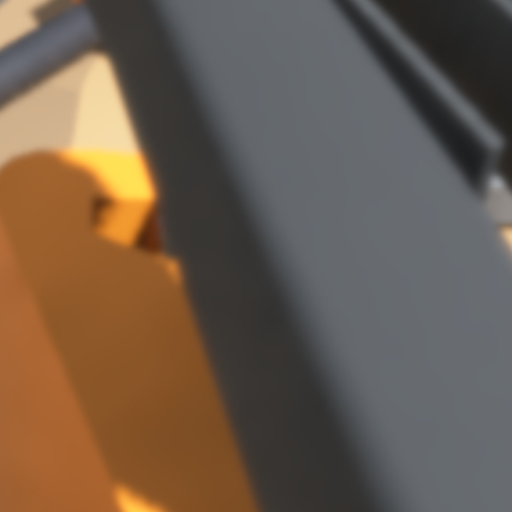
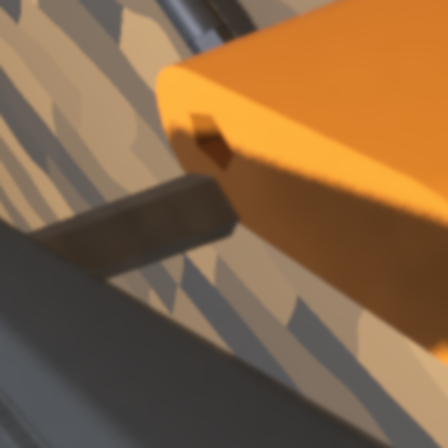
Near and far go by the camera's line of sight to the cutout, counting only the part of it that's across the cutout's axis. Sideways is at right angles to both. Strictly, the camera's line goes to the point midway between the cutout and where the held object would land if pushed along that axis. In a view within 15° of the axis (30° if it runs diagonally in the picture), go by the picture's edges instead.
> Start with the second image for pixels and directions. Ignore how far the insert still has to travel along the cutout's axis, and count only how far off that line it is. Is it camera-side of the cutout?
Yes.
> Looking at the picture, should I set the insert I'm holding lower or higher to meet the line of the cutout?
higher
